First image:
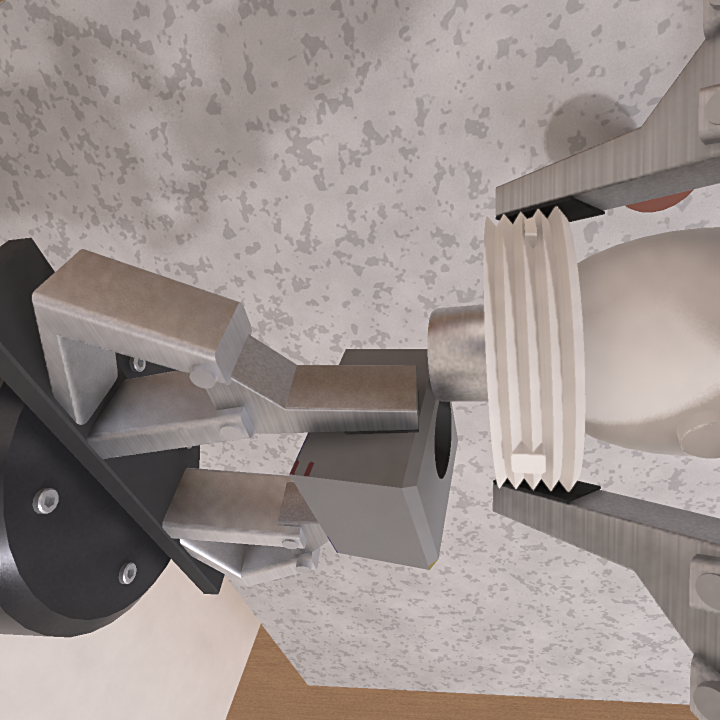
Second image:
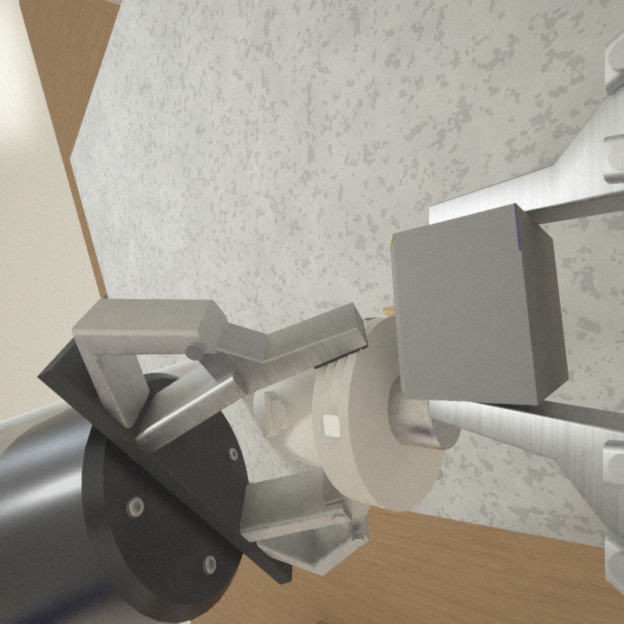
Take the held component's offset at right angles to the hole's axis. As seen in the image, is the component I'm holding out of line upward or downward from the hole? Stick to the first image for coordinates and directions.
upward

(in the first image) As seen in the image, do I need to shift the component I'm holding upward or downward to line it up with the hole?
downward

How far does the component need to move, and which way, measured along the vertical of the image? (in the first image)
17.5 mm toward the bottom

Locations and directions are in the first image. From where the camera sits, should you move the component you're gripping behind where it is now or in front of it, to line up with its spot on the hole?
Behind

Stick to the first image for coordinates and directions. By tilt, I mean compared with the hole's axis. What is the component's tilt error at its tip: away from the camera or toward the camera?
The tip is off by 2° toward the camera.

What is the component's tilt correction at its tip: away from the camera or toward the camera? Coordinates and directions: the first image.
The tip needs 2° away from the camera.

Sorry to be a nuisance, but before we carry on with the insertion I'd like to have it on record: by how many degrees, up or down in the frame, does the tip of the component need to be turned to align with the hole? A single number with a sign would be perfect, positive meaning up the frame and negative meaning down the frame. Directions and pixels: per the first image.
+3°
